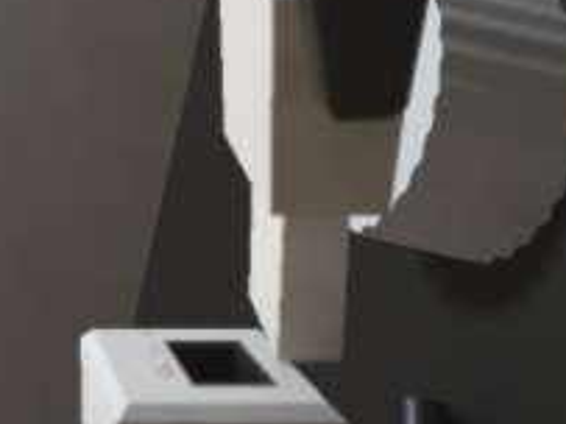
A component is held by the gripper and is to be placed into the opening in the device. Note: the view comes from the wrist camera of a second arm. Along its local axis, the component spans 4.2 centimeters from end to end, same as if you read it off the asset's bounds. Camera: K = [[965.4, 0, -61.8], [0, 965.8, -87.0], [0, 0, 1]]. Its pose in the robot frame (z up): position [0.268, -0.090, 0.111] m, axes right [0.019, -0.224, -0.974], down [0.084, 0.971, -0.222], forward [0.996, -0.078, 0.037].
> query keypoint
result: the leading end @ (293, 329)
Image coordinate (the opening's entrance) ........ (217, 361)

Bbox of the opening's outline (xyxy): [169, 341, 270, 384]
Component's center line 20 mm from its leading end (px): (300, 161)
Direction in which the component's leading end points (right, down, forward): [0.04, 0.98, 0.21]
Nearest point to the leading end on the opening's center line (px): (216, 343)
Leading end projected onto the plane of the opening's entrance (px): (293, 347)
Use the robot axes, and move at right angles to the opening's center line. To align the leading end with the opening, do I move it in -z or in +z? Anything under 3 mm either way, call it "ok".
+z
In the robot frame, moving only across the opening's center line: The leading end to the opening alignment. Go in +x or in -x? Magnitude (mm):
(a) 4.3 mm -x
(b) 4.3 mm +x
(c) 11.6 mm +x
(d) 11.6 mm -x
a
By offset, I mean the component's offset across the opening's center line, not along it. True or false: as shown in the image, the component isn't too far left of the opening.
True
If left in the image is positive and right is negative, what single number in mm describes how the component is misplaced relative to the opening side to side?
-7.9 mm
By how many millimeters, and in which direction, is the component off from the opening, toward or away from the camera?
6.8 mm away from the camera
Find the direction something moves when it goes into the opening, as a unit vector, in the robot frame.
[0.00, 0.97, -0.22]
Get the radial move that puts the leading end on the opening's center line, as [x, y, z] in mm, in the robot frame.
[-4.3, 2.1, 9.3]
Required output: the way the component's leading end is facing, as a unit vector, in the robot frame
[0.29, 0.92, -0.25]
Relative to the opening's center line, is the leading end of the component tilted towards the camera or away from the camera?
Away
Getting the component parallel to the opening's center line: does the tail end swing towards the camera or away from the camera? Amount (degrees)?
17° away
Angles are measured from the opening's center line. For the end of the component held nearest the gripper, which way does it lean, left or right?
right
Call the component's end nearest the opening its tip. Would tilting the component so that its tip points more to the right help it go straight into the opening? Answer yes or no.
yes
